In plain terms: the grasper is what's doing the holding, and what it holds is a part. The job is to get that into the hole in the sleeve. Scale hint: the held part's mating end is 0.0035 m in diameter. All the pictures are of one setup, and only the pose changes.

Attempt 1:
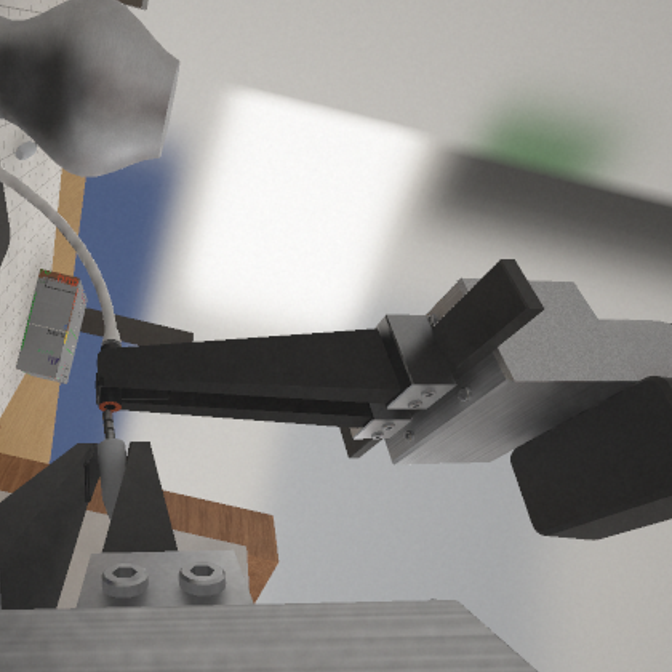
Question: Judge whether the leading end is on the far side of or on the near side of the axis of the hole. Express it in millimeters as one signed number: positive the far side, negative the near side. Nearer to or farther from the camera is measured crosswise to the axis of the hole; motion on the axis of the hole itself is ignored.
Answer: +0.1
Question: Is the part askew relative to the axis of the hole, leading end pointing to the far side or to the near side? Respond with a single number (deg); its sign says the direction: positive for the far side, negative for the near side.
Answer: +7
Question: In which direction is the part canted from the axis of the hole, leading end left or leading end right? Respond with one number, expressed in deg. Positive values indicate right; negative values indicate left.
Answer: -7

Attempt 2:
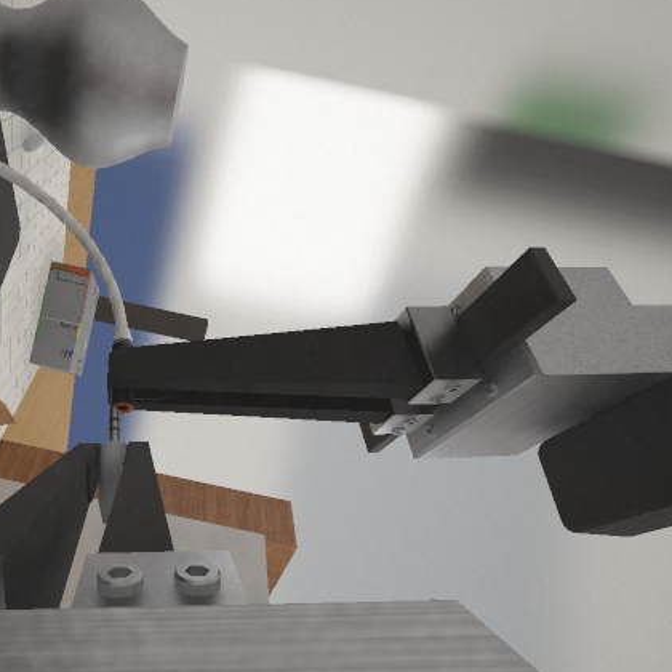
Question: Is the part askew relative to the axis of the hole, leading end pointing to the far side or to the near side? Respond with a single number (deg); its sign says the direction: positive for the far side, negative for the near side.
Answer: 0
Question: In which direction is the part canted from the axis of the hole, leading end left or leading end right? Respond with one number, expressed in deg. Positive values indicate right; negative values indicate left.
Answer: 0

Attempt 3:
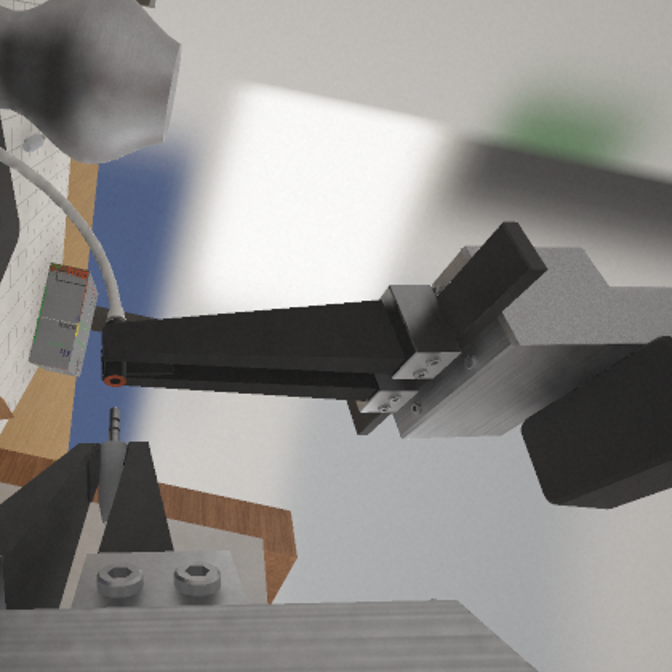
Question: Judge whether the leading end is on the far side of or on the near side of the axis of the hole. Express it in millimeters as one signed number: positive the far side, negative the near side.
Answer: 0.0
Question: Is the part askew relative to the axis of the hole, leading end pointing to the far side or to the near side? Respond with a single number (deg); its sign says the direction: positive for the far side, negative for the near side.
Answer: 0
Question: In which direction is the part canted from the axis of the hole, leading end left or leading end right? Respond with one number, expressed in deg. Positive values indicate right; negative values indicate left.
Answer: 0

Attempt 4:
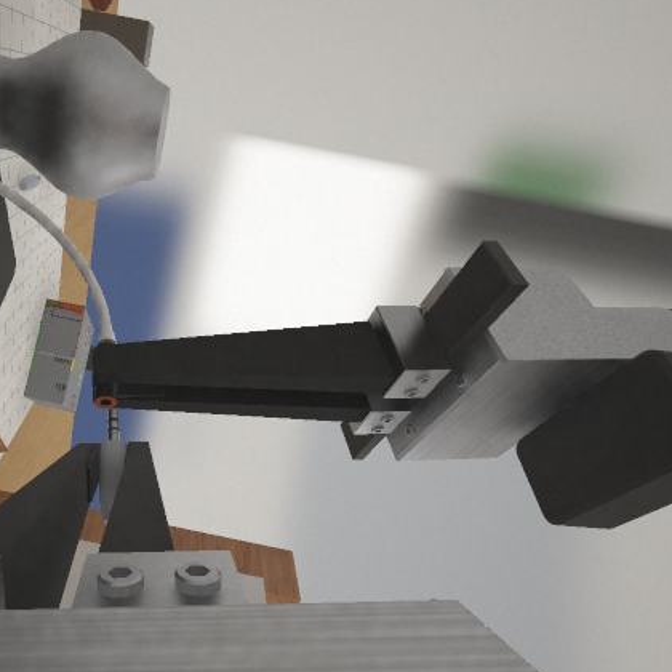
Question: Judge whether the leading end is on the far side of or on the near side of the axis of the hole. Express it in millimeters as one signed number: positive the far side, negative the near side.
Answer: -2.1
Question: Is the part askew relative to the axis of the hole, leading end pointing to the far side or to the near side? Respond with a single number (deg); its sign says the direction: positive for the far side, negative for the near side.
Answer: -1
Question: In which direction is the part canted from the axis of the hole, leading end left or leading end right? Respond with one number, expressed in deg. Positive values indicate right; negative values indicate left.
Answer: -1

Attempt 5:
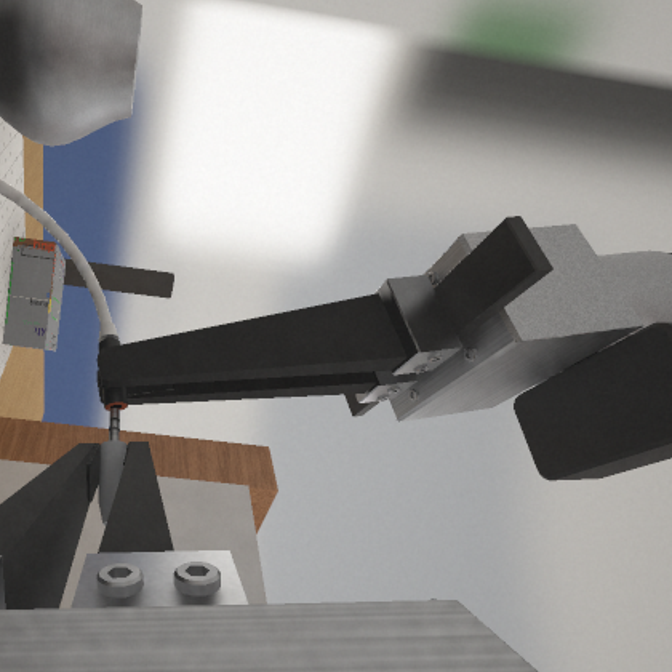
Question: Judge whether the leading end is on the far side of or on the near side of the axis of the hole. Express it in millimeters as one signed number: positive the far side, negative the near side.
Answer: +0.8
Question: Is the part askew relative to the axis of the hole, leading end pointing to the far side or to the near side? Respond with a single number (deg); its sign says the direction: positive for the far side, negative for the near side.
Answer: +6
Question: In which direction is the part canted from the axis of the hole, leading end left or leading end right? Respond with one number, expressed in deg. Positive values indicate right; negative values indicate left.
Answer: +6

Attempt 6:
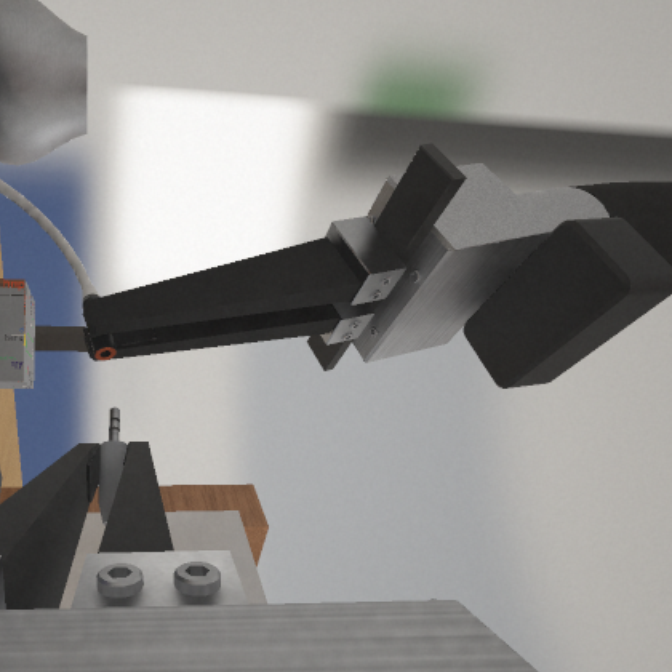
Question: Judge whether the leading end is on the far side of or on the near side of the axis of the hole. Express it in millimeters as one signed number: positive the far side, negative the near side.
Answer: +0.1
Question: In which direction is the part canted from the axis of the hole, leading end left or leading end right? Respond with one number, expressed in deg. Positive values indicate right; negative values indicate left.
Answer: +13

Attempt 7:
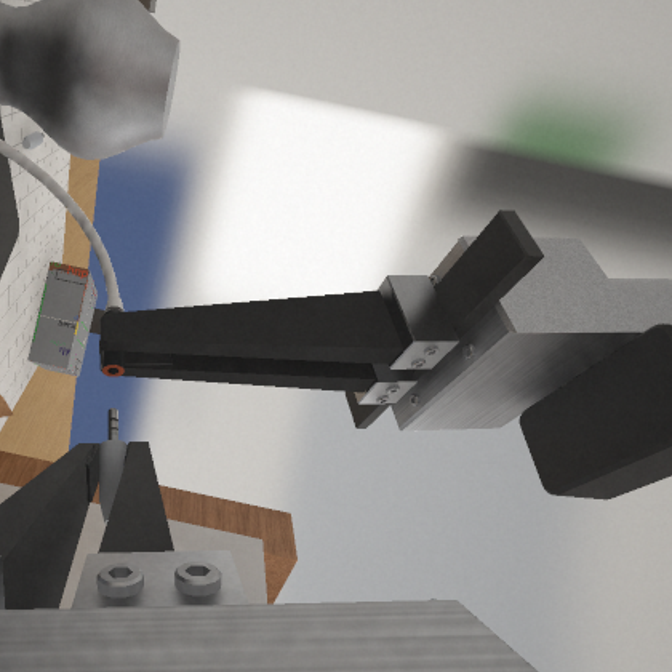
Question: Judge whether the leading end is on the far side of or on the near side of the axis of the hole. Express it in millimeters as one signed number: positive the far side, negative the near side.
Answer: +2.7
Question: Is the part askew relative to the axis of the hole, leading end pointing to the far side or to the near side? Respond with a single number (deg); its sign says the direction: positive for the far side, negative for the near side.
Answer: +3
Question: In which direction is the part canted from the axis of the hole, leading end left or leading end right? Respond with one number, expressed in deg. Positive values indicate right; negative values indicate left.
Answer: -2
